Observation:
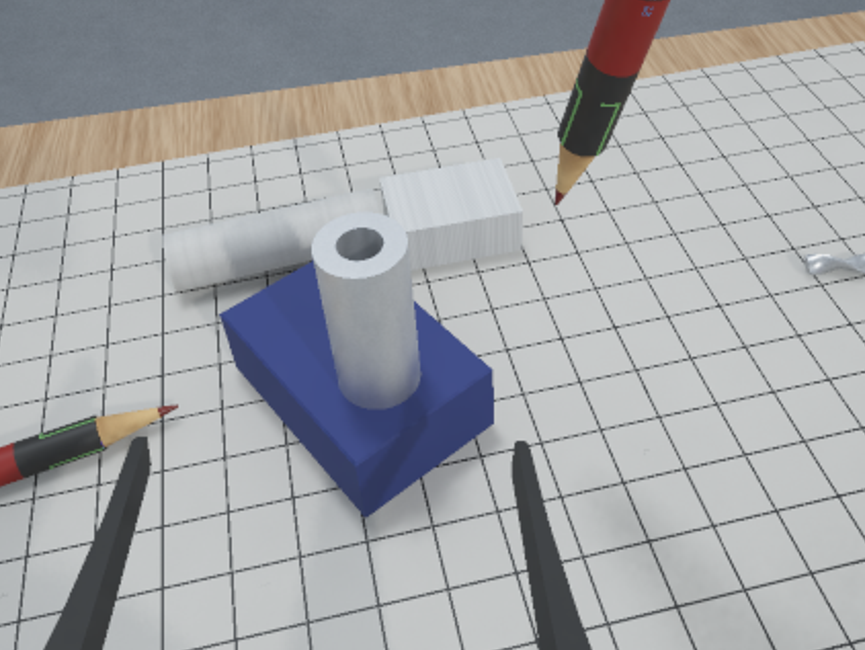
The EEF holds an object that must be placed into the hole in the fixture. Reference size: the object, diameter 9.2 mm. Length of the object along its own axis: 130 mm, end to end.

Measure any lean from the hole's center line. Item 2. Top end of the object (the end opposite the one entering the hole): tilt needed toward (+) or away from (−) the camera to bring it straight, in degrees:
-12°

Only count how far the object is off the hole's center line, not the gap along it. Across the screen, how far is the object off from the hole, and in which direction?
39.4 mm to the right

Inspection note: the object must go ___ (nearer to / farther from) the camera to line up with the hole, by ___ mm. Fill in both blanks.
Nearer to, 2.4 mm

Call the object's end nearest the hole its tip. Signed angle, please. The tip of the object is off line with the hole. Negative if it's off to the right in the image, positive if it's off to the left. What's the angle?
10°

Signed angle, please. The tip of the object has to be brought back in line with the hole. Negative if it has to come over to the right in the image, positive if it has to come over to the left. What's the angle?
-10°
